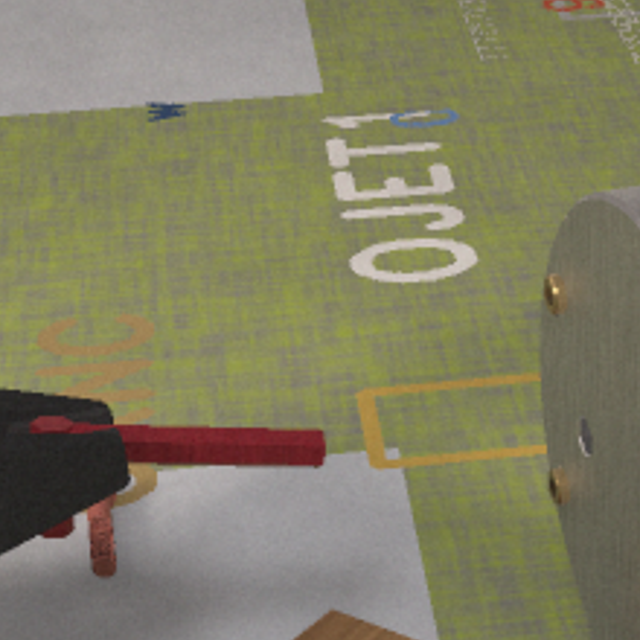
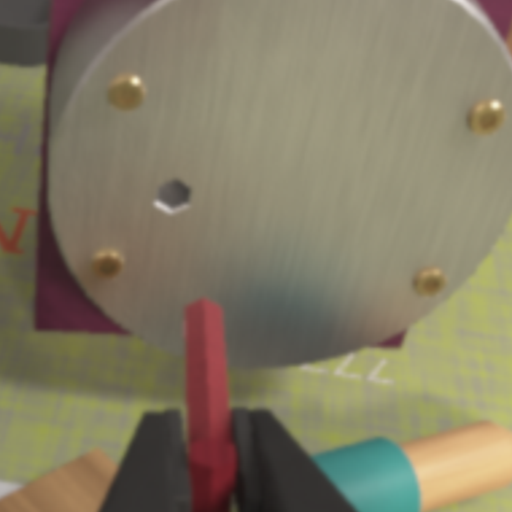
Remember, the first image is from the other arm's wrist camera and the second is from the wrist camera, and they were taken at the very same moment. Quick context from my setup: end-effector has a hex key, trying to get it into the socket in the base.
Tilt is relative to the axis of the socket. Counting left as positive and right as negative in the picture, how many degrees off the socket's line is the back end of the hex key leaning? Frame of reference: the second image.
3°

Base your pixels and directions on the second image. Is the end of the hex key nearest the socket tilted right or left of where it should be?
right

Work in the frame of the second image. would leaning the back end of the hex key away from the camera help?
yes

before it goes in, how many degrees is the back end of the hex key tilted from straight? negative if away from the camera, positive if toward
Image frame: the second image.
+11°

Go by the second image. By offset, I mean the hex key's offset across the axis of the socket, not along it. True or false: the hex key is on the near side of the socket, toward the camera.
True

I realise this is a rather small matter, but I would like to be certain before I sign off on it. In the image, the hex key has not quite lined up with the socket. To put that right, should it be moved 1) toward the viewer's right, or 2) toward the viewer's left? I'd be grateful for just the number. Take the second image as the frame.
2

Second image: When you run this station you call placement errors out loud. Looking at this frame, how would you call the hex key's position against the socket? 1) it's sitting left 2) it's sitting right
2

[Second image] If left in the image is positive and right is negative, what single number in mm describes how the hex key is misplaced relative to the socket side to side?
-1.9 mm
